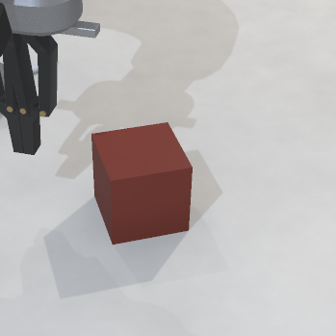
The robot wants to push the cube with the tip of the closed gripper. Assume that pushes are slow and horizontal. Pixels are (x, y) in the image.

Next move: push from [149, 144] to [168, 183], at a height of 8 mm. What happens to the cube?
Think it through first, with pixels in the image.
In the image, it goes mostly down.
The center of mass is at [140, 182]. Projected to the push's height, it's at [140, 205].
The push's line passes right of the center of mass.
Pushing down, right of the center of mass, turns it clockwise.
Answer: It slides, and turns clockwise by about 20° (seen from above).
